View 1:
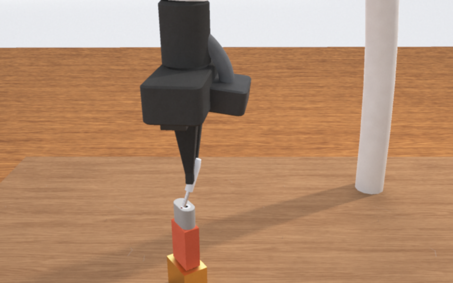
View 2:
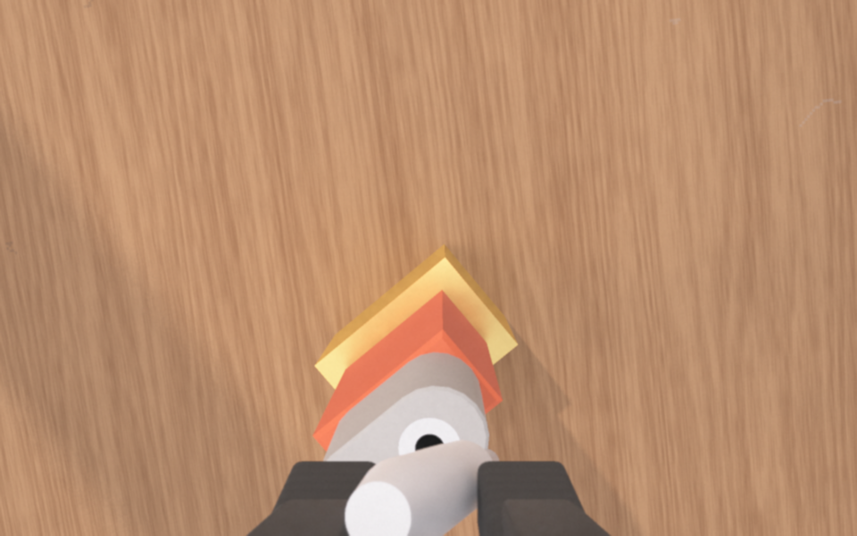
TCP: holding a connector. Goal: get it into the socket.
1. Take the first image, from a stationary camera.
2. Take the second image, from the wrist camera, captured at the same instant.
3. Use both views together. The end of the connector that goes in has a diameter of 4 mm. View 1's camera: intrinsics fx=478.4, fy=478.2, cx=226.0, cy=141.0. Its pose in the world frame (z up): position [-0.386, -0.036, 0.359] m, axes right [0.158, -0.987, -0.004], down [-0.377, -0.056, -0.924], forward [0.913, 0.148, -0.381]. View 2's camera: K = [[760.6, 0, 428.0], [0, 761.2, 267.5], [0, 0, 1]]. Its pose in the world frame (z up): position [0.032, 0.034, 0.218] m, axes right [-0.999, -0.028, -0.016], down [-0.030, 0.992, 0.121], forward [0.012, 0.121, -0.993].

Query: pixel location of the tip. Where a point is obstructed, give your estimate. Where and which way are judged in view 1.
[183, 206]
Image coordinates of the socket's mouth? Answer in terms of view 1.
[186, 206]
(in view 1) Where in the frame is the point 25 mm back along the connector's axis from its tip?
[190, 184]
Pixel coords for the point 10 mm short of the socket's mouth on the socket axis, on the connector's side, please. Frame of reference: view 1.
[185, 198]
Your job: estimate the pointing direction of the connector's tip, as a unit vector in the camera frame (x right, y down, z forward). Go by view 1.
[-0.30, 0.94, 0.19]
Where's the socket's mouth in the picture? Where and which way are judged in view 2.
[429, 448]
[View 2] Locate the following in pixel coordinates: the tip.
[486, 462]
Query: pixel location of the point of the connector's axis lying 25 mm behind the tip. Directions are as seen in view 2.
[450, 480]
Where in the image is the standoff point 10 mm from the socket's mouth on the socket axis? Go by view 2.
[428, 474]
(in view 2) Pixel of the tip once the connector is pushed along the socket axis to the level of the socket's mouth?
[484, 451]
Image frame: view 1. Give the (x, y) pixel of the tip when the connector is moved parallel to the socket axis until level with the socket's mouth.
[183, 210]
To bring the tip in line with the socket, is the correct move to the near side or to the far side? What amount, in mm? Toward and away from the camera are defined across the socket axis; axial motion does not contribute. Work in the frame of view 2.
1.0 mm to the near side
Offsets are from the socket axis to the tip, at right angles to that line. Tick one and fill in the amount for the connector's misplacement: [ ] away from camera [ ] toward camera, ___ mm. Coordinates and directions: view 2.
Away from camera, 1.0 mm
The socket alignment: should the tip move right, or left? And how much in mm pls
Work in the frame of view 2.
8.2 mm left
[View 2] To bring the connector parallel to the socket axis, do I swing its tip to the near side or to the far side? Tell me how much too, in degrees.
17° to the near side
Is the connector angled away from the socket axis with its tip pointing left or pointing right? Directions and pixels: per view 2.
Right
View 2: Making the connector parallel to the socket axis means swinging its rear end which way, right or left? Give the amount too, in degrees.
12° right
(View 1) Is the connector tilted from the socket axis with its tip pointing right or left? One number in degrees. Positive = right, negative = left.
-19
